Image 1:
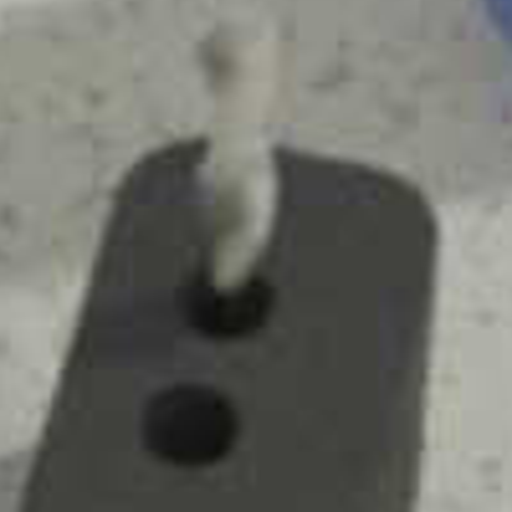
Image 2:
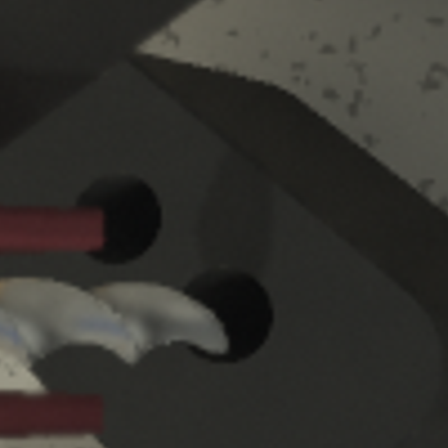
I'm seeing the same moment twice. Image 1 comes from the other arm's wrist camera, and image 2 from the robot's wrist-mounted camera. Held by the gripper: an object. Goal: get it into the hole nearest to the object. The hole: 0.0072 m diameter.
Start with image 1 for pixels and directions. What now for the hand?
It's lined up and straight, so guide it straight in.
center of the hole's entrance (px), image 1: [225, 301]
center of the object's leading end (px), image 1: [232, 261]
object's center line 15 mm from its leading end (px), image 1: [233, 124]
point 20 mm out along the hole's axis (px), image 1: [226, 121]
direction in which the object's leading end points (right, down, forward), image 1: [-0.06, 0.57, 0.82]
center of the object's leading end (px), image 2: [198, 323]
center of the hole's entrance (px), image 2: [222, 315]
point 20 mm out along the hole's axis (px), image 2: [93, 314]
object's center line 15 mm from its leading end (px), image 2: [99, 323]
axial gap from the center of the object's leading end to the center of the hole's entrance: 4.3 mm
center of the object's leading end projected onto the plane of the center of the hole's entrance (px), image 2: [223, 323]
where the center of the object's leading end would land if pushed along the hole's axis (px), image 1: [232, 297]
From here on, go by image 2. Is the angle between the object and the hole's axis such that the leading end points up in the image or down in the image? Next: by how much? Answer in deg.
0°
